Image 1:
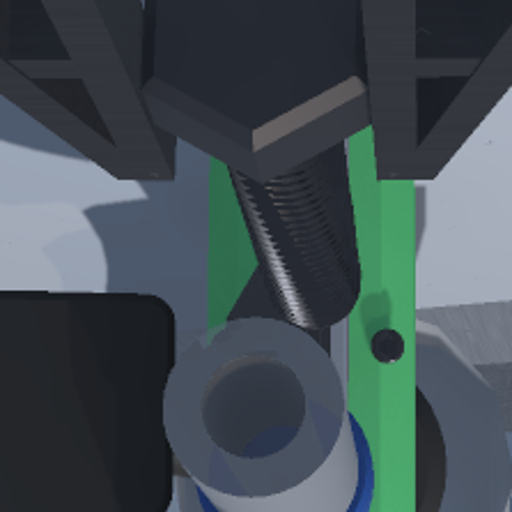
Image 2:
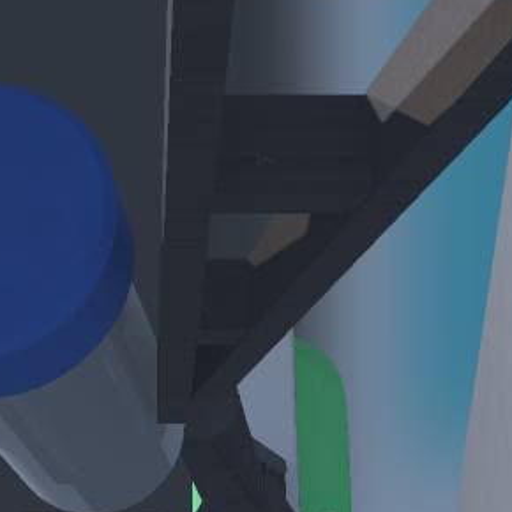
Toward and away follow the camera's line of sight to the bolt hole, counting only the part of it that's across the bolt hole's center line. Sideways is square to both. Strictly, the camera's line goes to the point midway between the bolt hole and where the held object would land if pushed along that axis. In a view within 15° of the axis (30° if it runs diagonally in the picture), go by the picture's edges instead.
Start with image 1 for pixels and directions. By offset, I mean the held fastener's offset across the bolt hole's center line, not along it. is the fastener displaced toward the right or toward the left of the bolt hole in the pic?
toward the right

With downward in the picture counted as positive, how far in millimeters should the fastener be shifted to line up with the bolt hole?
+8.2 mm

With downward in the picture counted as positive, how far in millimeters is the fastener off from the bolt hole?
-8.2 mm
